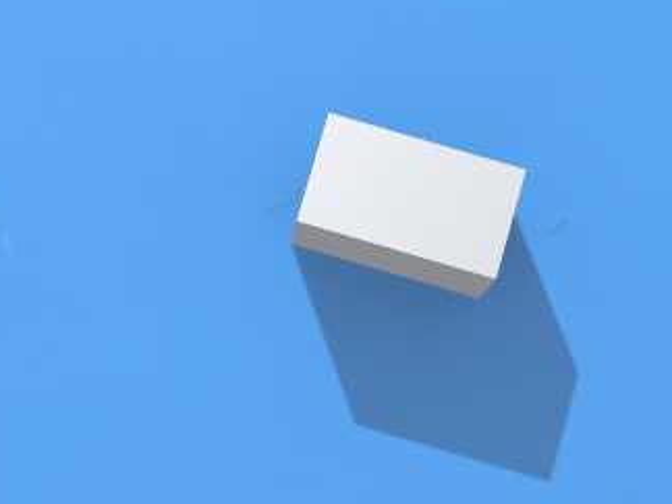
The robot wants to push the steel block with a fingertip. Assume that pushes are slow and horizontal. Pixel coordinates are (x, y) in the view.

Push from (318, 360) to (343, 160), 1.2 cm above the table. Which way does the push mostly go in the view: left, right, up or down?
up

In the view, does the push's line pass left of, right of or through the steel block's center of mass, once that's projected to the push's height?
Left of it

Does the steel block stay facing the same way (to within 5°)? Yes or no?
No
